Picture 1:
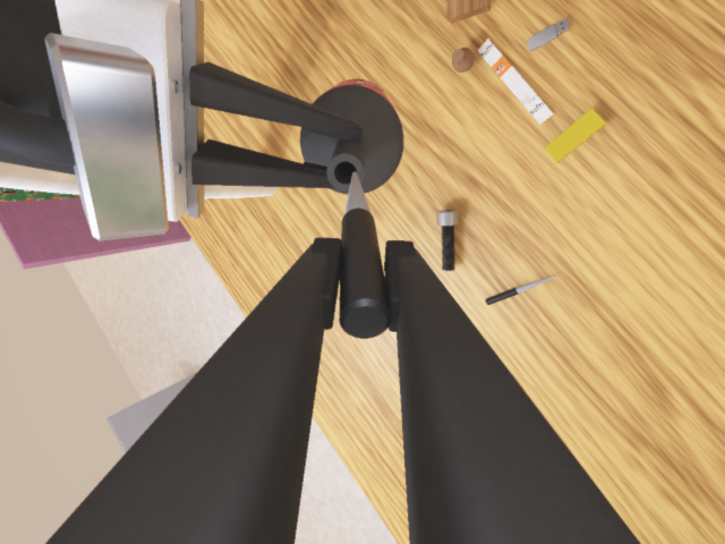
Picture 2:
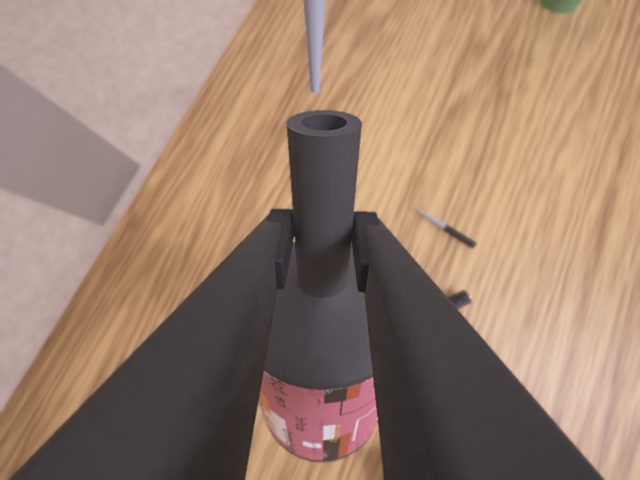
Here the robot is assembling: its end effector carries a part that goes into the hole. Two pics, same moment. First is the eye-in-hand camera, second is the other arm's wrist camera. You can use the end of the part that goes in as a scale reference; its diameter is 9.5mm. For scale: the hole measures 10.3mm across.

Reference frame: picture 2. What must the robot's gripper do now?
Swing the part's back end 4° to the near side, pivoting on its tip. Shift the part 2 mm right and 4 mm to the near side. Then push it straight in.
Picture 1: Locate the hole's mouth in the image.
(345, 173)
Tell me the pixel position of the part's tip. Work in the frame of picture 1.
(354, 174)
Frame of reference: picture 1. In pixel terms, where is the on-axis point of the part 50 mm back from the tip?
(358, 221)
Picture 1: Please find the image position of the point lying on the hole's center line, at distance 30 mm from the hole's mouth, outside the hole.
(340, 195)
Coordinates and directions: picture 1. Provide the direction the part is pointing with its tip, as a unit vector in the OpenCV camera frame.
[-0.04, -0.54, 0.84]
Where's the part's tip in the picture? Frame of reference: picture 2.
(315, 91)
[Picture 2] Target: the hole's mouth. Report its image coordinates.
(324, 122)
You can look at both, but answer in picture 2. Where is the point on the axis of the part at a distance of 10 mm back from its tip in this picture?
(314, 37)
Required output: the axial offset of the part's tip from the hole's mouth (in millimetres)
5 mm
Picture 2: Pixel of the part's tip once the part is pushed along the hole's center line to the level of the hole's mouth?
(315, 115)
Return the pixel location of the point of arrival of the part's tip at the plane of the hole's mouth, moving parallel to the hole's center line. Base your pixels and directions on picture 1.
(355, 170)
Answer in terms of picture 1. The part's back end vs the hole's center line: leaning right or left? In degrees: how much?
Right, 4°
